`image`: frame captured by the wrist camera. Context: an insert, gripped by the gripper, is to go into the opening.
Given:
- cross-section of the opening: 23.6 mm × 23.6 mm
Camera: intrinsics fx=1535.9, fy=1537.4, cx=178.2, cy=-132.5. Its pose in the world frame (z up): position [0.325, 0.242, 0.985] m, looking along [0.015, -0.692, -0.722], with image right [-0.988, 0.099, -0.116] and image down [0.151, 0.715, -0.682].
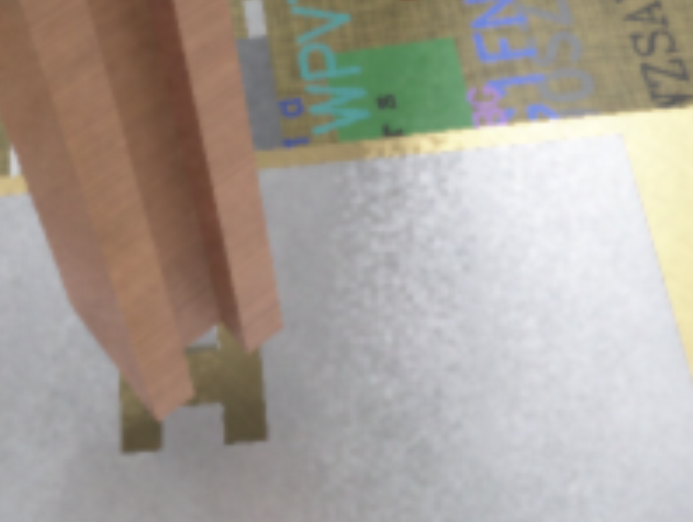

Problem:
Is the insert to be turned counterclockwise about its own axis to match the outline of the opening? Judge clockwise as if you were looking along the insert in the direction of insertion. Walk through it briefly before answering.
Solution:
Across its tip, its midline runs from (113, 363) to (236, 273)
Matched to the opening, that would run from (100, 325) to (252, 310)
So it's rolled about 33° counterclockwise
Answer: No
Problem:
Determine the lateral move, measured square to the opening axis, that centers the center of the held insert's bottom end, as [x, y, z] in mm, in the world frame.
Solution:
[0.1, 0.0, 0.0]
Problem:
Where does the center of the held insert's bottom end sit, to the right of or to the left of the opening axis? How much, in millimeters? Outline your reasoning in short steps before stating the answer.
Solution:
Tip at (176, 317), opening at (189, 375)
Gap along the axis ≈ 19.8 mm
Pushed straight in, it lands at (190, 375)
Its miss has a component of 0.8 px right
Scale that way ≈ 6.21 px/mm
Offset = 0.8 / 6.21 = 0.1 mm
Answer: Right, 0.1 mm
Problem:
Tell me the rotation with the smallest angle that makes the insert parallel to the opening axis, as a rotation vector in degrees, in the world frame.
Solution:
[0, -1, 0]
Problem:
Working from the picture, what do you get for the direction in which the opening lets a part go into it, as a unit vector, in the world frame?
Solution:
[0.00, 0.00, -1.00]
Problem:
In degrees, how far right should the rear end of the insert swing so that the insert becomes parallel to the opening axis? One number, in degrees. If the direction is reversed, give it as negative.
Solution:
+1
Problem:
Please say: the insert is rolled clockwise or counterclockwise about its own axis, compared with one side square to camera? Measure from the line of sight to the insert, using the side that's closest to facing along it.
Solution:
Counterclockwise
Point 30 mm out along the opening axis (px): (167, 285)
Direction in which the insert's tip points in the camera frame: [0.13, 0.68, 0.72]
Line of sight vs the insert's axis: 28°
